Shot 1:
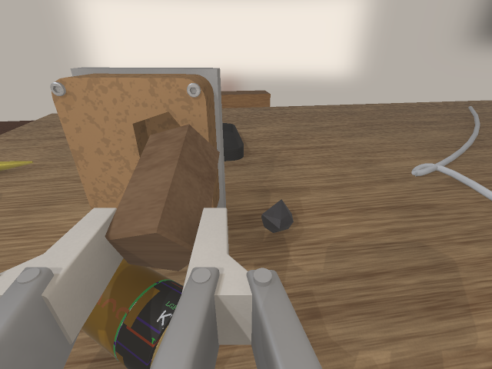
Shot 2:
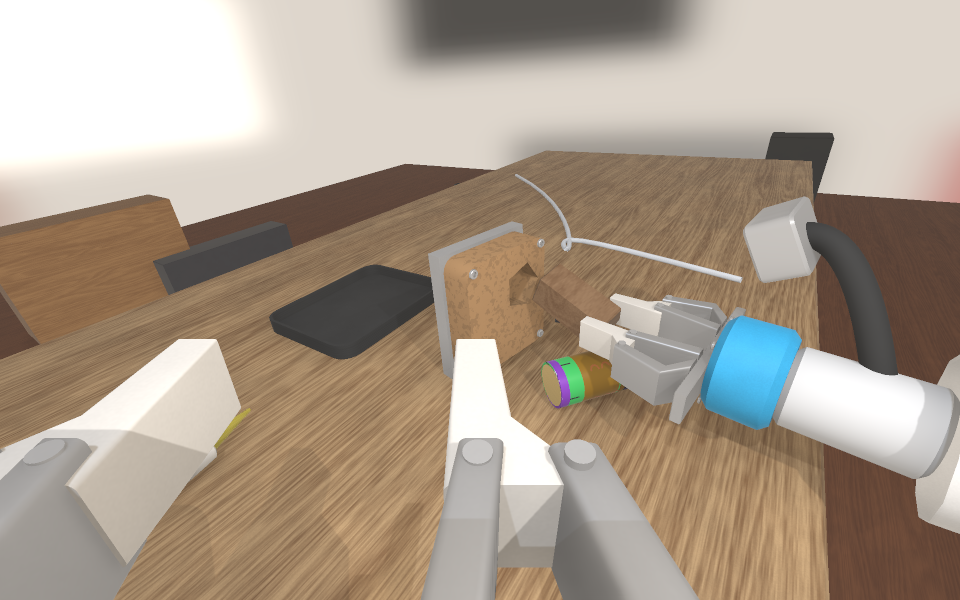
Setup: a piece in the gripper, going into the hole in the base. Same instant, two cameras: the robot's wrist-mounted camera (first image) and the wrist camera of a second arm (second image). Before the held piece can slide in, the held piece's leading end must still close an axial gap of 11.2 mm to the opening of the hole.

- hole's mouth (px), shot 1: [162, 143]
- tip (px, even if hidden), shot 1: [185, 150]
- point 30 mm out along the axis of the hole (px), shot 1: [139, 165]
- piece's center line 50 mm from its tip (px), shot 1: [159, 237]
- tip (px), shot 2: [547, 282]
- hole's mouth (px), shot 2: [522, 285]
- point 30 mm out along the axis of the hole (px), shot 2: [554, 297]
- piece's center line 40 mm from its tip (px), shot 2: [588, 314]
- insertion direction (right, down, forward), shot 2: [-0.70, -0.30, 0.65]
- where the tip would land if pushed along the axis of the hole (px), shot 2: [535, 278]
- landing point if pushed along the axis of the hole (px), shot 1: [190, 143]
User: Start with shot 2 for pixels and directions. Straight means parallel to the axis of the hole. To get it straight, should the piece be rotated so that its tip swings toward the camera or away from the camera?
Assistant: Away from the camera
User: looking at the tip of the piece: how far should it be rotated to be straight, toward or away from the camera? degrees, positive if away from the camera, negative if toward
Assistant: +13°
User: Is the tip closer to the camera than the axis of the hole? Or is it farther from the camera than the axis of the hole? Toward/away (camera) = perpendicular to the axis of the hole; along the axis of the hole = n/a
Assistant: farther
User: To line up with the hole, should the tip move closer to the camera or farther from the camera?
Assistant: closer
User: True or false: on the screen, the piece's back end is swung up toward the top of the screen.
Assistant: False
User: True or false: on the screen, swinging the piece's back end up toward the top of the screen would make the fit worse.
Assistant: False
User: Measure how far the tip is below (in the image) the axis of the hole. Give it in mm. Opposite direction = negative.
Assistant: -9
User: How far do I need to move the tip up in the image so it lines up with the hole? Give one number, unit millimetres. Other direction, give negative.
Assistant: -9
